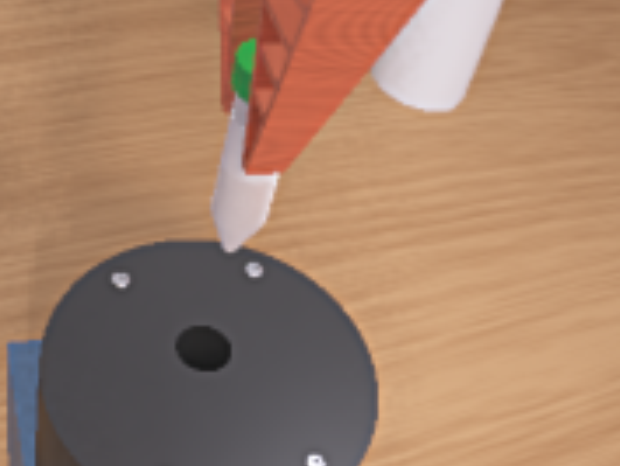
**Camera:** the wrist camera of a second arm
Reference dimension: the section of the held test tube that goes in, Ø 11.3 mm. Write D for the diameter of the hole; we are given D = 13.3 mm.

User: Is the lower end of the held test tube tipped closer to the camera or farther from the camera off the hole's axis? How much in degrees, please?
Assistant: closer, 2°
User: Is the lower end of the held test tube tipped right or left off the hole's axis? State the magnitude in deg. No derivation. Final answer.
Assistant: 0°
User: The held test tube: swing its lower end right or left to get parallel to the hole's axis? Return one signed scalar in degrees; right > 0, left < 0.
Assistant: 0
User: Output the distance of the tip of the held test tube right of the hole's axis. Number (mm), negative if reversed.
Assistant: 0
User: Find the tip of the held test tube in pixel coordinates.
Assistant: (229, 246)
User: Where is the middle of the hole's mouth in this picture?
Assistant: (203, 348)
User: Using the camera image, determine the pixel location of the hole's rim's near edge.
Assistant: (197, 370)
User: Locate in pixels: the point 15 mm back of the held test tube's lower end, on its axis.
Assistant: (243, 193)
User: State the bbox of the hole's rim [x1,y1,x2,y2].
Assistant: [175, 325, 231, 371]
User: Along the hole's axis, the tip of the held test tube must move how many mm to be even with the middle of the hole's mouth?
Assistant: 34 mm
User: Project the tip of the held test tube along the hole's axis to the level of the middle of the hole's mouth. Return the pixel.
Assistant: (203, 345)
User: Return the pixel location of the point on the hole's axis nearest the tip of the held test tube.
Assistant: (230, 249)
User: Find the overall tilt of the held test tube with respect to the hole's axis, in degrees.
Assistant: 2°
